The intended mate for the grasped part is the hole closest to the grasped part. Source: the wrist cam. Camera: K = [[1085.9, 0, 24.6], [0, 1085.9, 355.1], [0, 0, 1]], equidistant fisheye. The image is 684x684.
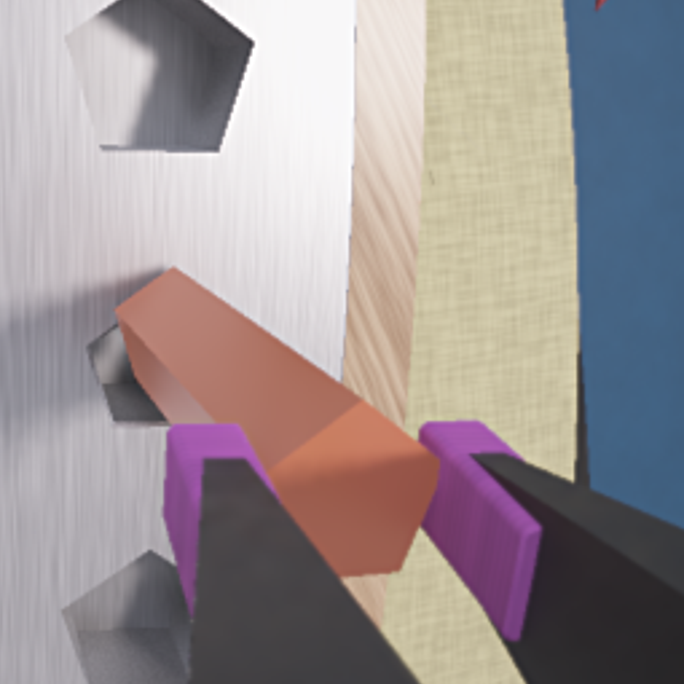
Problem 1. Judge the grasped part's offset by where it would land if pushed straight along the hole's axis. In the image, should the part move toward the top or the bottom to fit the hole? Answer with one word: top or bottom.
bottom
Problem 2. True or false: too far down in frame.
False
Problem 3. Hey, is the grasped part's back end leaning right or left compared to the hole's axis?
right
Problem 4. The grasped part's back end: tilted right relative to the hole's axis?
yes
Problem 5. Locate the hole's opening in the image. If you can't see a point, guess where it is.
x=156, y=368
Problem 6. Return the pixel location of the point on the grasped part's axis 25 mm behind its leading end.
x=198, y=352
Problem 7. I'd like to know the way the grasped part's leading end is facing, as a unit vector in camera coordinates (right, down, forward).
[-0.10, -0.24, 0.97]
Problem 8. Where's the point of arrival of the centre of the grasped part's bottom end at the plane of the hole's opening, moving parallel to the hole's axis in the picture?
x=169, y=324
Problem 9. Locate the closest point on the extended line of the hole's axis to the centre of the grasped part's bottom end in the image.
x=158, y=371
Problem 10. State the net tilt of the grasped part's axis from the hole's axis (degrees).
2
